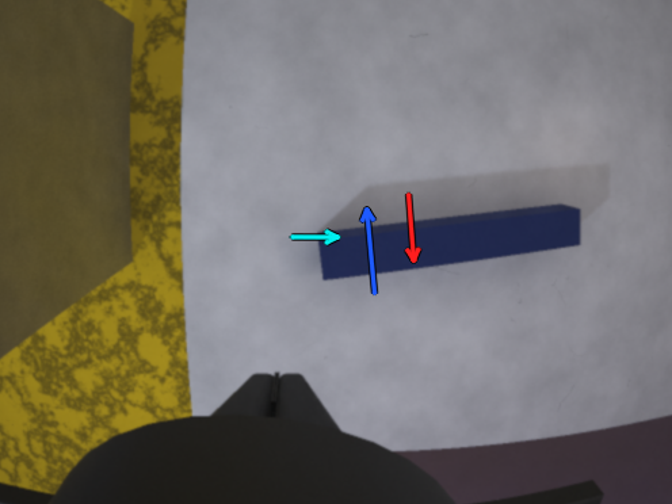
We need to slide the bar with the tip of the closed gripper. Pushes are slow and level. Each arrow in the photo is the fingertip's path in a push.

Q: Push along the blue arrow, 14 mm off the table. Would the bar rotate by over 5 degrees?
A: Yes

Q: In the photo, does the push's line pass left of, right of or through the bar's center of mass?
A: Left of it

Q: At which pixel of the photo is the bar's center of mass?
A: [455, 239]

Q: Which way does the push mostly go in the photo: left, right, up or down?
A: up
